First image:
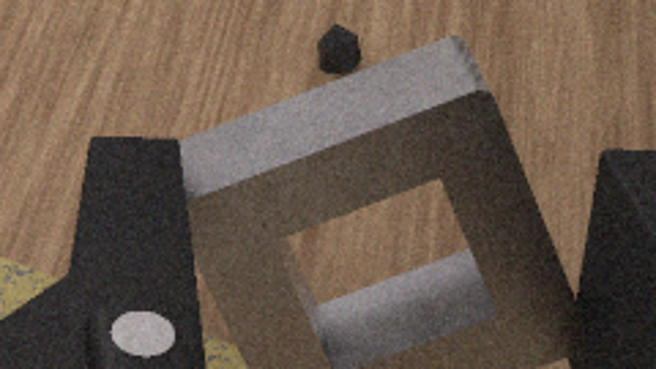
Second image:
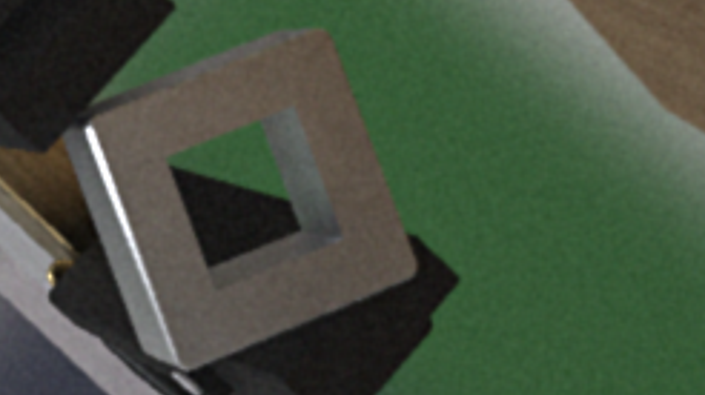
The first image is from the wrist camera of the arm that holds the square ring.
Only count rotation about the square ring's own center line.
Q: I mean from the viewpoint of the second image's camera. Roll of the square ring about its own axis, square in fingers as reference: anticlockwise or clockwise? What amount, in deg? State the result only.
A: clockwise, 26°
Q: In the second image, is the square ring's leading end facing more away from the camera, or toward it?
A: toward
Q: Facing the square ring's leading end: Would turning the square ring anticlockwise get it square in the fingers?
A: yes
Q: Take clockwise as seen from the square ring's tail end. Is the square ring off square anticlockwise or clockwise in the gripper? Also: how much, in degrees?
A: anticlockwise, 26°
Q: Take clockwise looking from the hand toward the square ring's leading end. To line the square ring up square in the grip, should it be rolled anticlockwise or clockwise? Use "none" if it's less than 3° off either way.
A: clockwise
